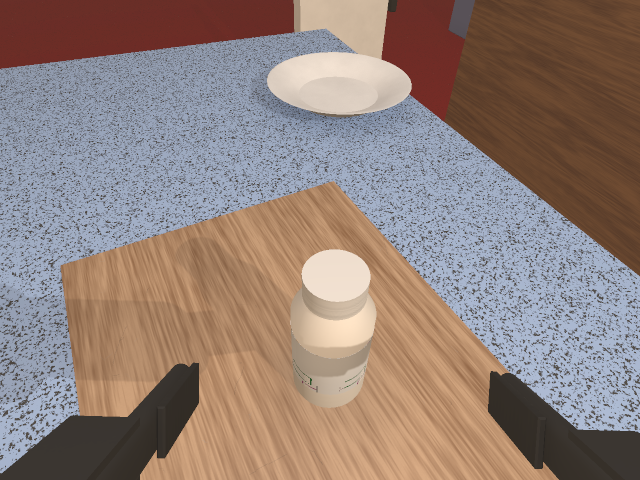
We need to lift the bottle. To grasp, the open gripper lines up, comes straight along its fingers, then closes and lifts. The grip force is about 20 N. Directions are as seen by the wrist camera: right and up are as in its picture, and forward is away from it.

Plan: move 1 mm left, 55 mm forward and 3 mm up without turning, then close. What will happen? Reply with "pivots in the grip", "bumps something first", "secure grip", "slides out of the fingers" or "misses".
secure grip
